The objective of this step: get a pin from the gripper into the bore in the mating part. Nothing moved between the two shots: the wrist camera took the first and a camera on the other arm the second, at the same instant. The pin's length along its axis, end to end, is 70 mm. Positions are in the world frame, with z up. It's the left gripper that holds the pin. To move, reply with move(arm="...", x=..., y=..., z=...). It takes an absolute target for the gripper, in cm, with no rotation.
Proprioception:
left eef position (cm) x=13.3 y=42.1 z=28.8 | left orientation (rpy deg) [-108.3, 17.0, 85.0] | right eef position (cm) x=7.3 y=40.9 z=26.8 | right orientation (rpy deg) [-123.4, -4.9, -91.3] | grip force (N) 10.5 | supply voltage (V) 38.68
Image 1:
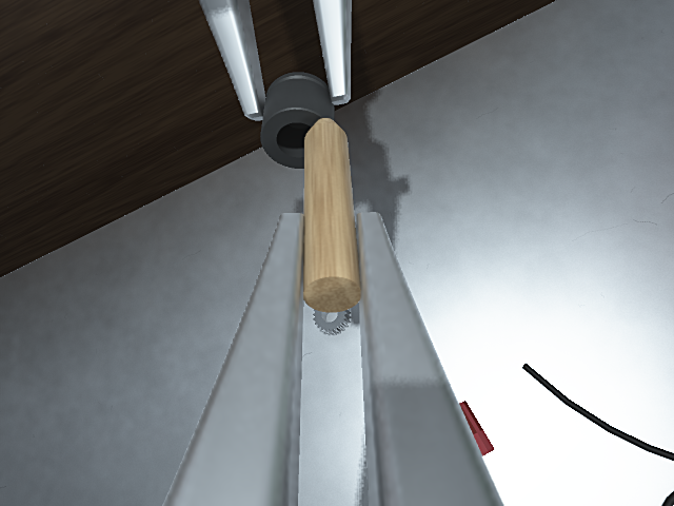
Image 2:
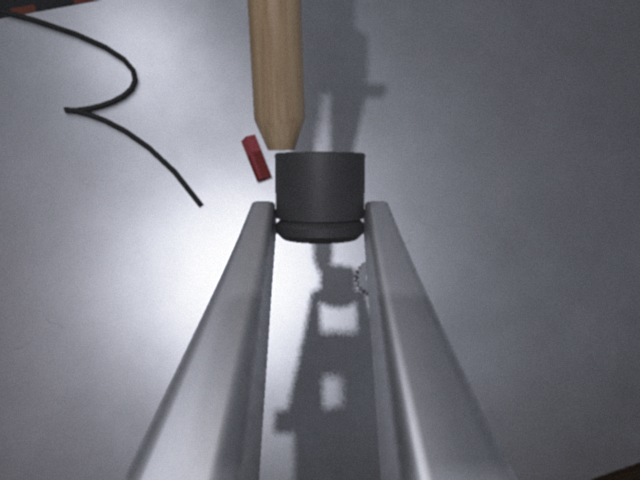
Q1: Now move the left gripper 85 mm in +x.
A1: move(arm="left", x=21.8, y=42.1, z=28.8)
